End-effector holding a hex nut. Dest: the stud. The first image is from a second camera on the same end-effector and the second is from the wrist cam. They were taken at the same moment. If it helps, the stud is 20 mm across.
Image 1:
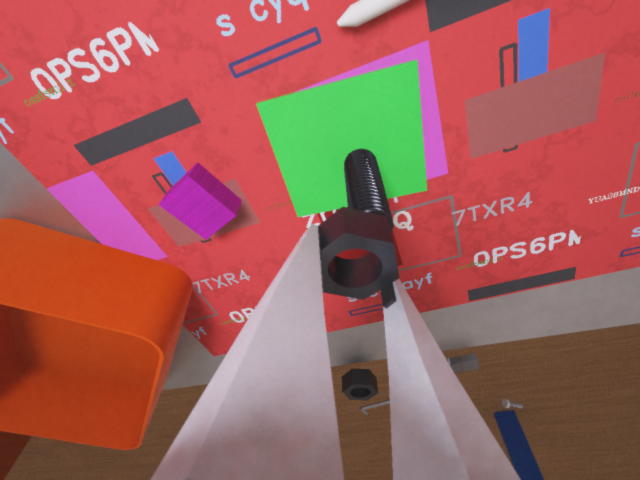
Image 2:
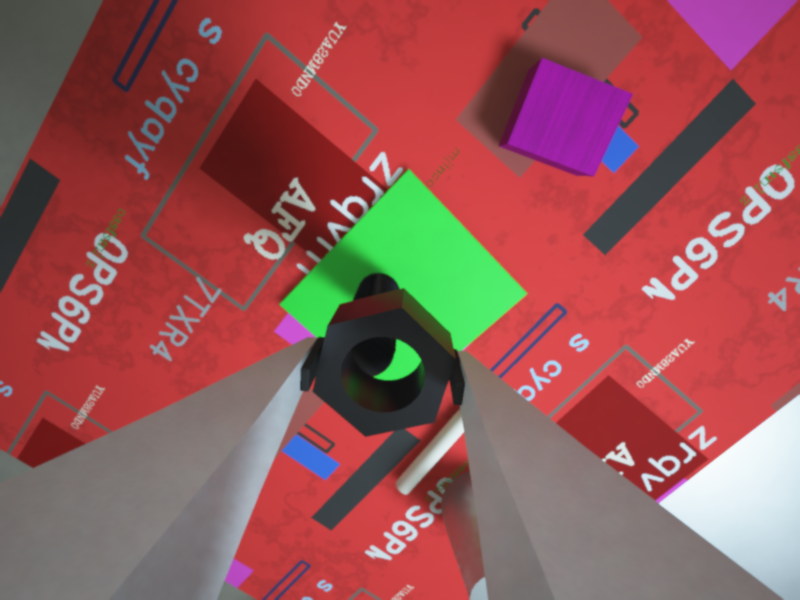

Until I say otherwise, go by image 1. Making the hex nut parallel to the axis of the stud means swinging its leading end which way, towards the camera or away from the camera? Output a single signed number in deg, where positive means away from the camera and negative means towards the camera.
0
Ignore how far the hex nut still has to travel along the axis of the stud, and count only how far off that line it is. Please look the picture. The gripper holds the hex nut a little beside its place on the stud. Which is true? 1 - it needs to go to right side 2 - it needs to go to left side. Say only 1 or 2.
1
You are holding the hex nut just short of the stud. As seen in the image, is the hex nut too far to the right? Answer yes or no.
No
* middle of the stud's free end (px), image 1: [371, 228]
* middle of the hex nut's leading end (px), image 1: [351, 241]
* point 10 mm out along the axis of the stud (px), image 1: [374, 242]
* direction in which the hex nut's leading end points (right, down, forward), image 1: [0.00, -0.61, 0.79]
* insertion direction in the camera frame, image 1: [0.01, -0.61, 0.79]
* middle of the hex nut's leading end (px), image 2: [387, 347]
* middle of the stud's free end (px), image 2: [363, 350]
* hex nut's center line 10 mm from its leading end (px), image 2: [384, 363]
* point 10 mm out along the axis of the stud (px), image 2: [359, 365]
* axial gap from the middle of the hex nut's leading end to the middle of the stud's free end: 9 mm
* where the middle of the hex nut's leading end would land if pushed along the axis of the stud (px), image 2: [389, 335]
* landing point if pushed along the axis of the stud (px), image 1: [350, 228]
